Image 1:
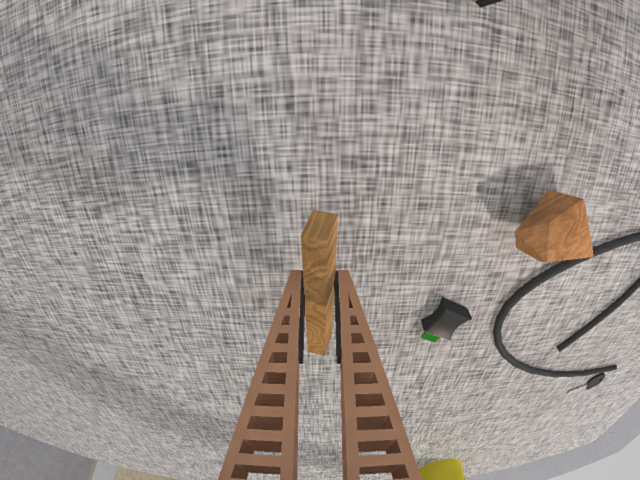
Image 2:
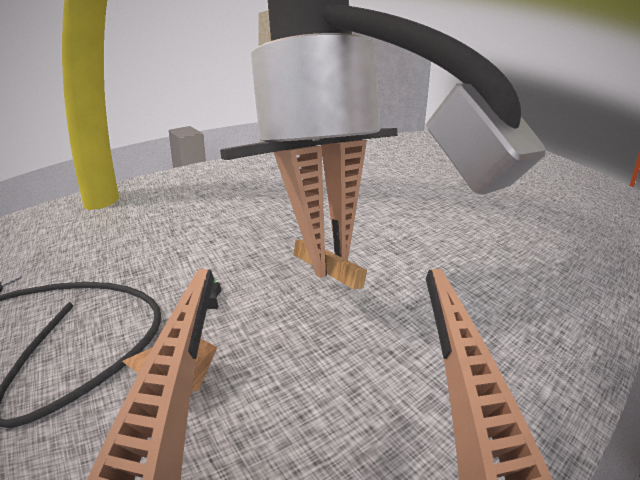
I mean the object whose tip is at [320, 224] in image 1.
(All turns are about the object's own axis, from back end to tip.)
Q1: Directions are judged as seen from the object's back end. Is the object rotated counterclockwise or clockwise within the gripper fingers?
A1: counterclockwise
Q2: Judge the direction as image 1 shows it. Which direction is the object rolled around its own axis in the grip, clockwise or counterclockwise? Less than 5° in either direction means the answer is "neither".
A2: clockwise
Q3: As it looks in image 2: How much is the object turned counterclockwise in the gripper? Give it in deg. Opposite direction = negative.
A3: -17
